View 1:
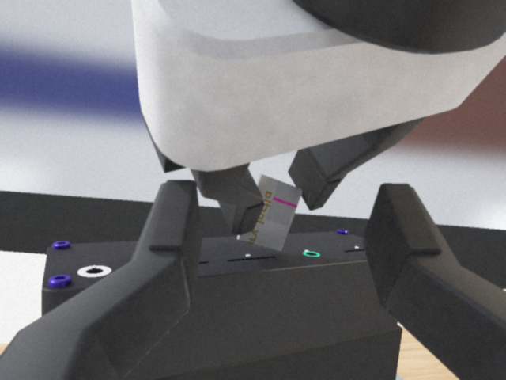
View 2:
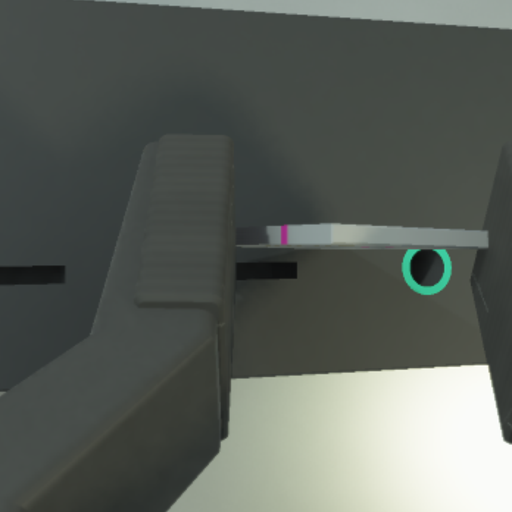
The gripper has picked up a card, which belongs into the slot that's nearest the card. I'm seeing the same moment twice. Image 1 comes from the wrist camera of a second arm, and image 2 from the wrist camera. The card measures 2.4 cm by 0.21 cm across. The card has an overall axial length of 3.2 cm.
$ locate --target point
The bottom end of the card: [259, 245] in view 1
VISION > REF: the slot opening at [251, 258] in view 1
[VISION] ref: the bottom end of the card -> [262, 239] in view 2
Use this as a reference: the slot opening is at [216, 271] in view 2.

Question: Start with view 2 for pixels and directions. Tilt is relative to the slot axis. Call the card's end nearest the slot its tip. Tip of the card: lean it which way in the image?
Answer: Right
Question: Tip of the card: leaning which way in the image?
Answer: Left
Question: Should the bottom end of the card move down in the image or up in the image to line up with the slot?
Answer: Down
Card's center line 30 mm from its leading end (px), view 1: [280, 185]
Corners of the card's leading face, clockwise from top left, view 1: [236, 238], [278, 250], [281, 251], [238, 240]
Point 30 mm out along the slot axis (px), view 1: [257, 193]
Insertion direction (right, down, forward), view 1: [-0.08, 0.99, 0.13]
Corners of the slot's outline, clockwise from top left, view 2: [130, 264], [297, 261], [297, 278], [130, 282]
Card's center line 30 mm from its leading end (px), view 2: [406, 237]
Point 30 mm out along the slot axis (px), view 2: [277, 274]
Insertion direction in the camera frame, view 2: [-0.30, 0.11, 0.95]
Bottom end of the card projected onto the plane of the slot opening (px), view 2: [254, 240]
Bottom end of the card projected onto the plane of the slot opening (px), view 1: [258, 255]
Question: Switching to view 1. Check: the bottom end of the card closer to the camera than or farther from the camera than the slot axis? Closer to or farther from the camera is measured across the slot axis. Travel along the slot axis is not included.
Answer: Farther
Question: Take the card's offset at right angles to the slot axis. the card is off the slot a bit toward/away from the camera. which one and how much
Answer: away, 6.5 mm
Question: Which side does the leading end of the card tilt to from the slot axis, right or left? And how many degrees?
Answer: Left, 15°
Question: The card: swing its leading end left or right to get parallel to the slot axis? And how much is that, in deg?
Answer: Right, 15°
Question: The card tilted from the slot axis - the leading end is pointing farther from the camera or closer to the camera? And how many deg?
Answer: Closer, 7°
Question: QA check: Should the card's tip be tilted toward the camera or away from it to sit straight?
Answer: The tip should be tilted 7° away from the camera.
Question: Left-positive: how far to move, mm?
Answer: 2.9 mm
